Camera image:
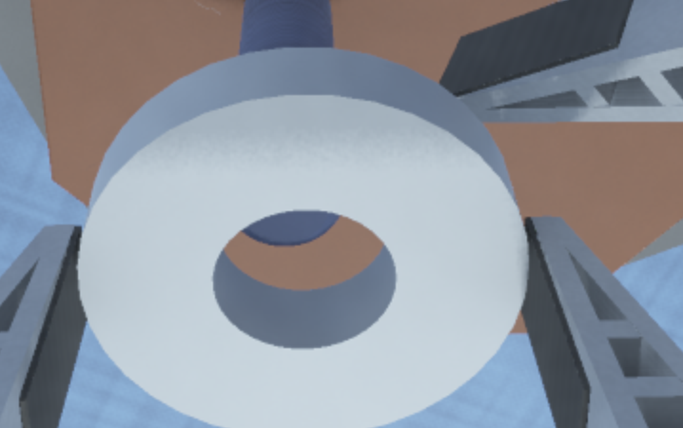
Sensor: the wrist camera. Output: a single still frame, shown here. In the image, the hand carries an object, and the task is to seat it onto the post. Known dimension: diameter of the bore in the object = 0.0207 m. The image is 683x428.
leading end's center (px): (303, 225)
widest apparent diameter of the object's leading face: 420 px
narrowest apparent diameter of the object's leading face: 328 px
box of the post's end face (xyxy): [239, 165, 329, 242]
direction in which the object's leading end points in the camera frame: [-0.03, -0.46, 0.89]
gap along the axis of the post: 5 mm
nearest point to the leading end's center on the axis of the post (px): (284, 226)
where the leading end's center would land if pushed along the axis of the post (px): (303, 203)
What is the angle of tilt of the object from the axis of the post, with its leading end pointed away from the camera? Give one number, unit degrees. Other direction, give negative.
-6
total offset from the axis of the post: 2 mm
